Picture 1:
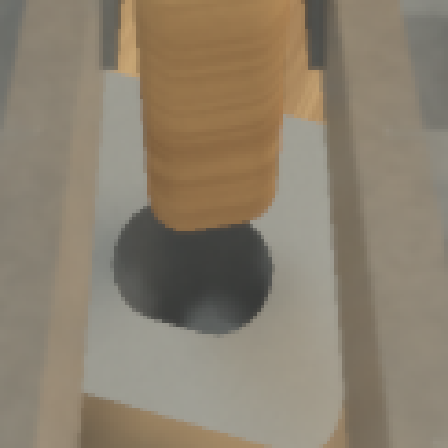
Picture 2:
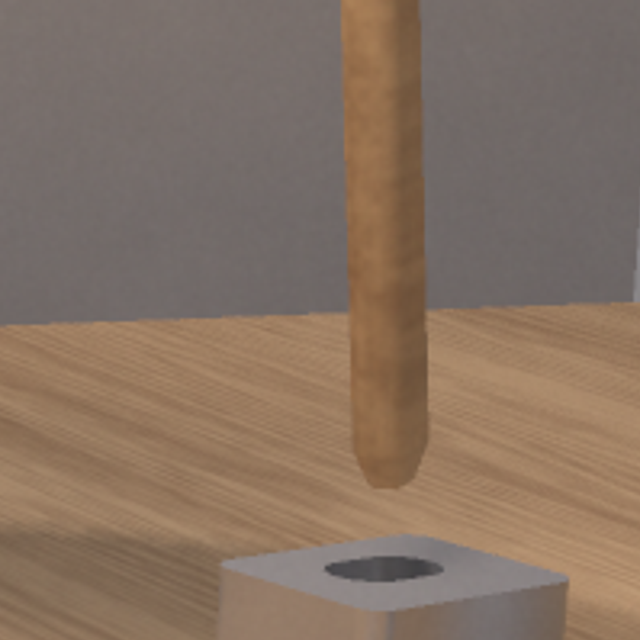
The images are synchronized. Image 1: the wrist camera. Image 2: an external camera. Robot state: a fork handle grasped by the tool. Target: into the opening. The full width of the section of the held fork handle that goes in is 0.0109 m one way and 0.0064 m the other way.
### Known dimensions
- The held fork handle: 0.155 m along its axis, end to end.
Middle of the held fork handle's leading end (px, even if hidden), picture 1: (212, 200)
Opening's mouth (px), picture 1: (192, 266)
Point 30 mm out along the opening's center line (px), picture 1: (148, 140)
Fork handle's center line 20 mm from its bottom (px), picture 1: (212, 120)
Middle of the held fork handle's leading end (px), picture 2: (391, 481)
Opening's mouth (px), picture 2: (384, 568)
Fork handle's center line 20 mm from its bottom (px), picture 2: (387, 299)
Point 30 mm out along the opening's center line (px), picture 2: (401, 296)
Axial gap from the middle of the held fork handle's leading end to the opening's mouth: 10.5 mm
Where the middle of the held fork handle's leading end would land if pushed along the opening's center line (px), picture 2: (386, 576)
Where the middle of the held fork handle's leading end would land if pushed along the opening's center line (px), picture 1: (225, 241)

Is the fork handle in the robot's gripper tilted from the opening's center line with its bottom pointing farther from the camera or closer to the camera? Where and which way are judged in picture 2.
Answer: Farther

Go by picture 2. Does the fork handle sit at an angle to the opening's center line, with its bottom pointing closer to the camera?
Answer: No

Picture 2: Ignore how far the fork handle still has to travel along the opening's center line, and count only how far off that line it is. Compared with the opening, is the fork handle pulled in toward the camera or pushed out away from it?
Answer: Pulled in

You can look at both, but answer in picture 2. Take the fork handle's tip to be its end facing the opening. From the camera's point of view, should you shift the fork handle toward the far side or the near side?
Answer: The far side

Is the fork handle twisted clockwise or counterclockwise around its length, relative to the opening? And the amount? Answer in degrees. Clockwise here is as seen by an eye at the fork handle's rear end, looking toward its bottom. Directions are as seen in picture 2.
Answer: 24 deg counterclockwise

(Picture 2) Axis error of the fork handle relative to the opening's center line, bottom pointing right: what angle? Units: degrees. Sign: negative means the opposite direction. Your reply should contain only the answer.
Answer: 5

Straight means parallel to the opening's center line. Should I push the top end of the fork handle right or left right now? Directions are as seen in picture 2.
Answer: Right

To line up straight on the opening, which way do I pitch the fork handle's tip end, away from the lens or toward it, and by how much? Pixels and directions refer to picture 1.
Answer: Toward the lens, 4°
